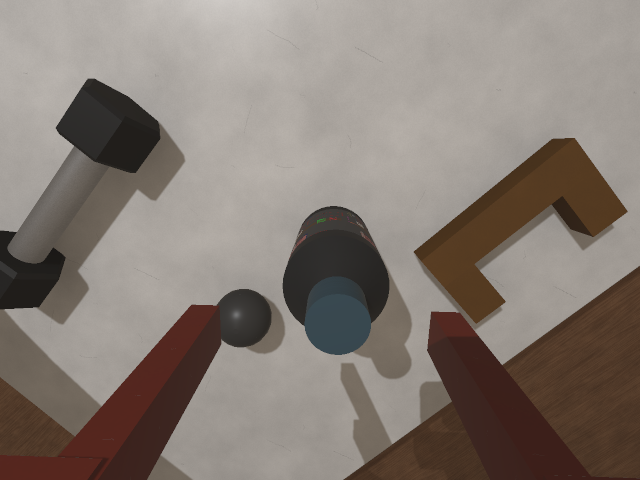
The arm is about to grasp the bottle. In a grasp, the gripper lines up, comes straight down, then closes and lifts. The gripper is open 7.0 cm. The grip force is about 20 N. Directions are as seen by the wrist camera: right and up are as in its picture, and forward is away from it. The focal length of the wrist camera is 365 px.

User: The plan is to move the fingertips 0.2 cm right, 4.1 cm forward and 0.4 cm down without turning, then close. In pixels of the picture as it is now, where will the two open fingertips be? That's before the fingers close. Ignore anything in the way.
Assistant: (250, 312) and (406, 316)

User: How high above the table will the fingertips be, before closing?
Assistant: 13.2 cm

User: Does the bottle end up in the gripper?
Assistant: Yes.

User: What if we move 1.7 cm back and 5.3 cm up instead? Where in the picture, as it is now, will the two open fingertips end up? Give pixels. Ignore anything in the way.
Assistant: (204, 155) and (446, 160)

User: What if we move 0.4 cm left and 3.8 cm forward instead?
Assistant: (235, 305) and (394, 309)

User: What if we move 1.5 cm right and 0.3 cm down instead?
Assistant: (266, 335) and (475, 341)

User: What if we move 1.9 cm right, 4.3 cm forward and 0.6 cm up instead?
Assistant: (288, 288) and (443, 293)
